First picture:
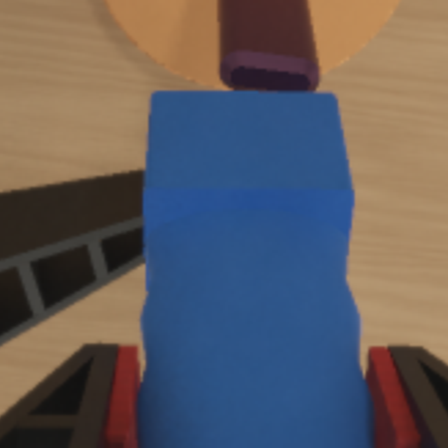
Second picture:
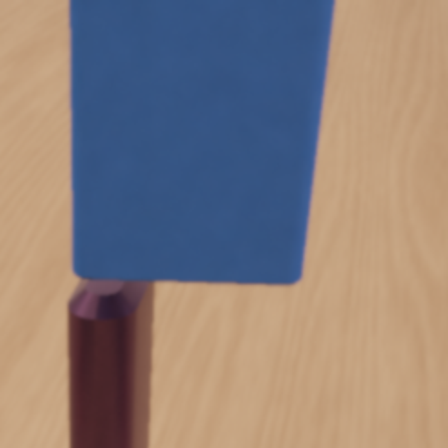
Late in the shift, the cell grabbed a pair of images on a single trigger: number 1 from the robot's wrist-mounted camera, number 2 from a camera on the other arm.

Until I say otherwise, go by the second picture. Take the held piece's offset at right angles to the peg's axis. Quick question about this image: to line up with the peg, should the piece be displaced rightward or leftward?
It should be displaced leftward.

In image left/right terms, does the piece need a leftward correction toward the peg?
Yes

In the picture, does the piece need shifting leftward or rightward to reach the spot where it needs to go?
It needs shifting leftward.

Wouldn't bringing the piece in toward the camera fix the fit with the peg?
No

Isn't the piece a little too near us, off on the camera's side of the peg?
Yes

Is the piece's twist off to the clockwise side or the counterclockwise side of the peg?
counterclockwise
